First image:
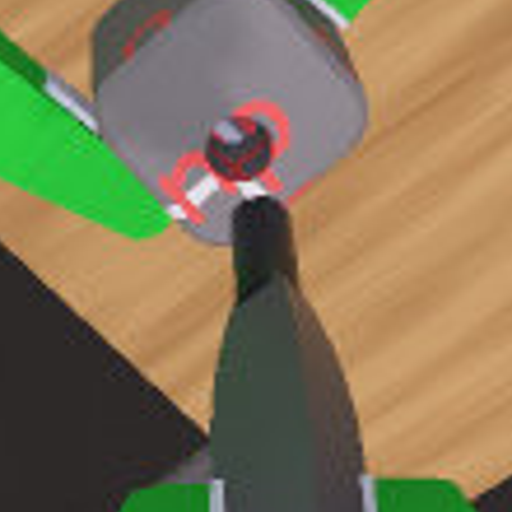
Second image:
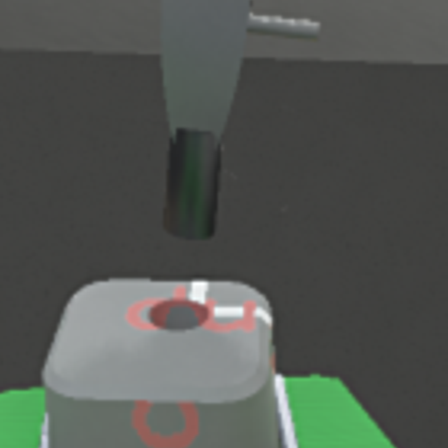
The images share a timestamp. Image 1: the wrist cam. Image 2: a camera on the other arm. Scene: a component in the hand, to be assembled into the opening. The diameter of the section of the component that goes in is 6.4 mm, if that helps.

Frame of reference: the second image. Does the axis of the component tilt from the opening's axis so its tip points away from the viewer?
No
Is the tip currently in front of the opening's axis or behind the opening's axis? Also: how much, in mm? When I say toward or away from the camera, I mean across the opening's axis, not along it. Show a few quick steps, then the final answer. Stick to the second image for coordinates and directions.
The second image: tip at (188, 230), opening at (178, 313)
The first image: tip at (260, 221), opening at (239, 149)
Let g be the gap along the axis, d the offset away from the second image's camera, and s the offset to the right in the second image
s ≈ 1.9 mm
In the second image it looks 8.8 mm out along the axis: 0.88 g + 0.47 d = 8.8
In the first image it looks 0.5 mm across the axis (right is positive): 0.58 d - 0.81 s = 0.5
Solving: g = 8.1 mm, d = 3.5 mm
Answer: Behind, 3.5 mm
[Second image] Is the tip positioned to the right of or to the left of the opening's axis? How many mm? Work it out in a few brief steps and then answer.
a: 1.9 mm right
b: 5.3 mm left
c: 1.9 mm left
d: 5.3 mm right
Tip at (188, 230), opening at (178, 313)
Gap along the axis ≈ 8.2 mm
Pushed straight in, it lands at (193, 298)
Its miss has a component of 15.5 px to the right
Scale that way ≈ 8.36 px/mm
Offset = 15.5 / 8.36 = 1.9 mm
Answer: a
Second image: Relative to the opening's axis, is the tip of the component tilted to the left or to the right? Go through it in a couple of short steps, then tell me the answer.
Tip at (188, 230)
20 mm back along its center line: (202, 62)
If it were straight, that would be at (177, 65)
The difference has a component of 24.9 px to the right
At about 8.2 px/mm, that's 24.9 / 8.2 = 3.0 mm
Its tail end leans asin(3.0 / 20) = 9° that way, so its tip points to the left
Answer: Left
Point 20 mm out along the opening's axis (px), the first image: (261, 247)
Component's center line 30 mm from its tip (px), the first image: (287, 455)
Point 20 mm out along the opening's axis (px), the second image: (167, 144)
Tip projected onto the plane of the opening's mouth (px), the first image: (251, 182)
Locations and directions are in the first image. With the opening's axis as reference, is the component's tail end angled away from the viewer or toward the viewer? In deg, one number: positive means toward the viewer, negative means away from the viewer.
-9
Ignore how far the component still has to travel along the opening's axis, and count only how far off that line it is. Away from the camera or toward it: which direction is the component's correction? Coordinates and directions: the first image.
Toward the camera.
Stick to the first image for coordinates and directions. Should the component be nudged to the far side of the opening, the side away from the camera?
No
